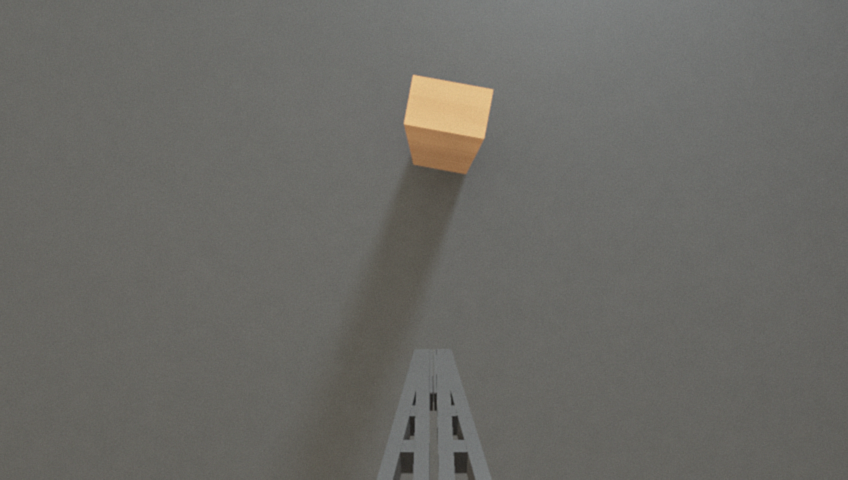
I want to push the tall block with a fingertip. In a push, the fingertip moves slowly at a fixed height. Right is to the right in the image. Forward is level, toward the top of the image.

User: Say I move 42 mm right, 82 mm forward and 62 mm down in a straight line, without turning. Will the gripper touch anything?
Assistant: No.
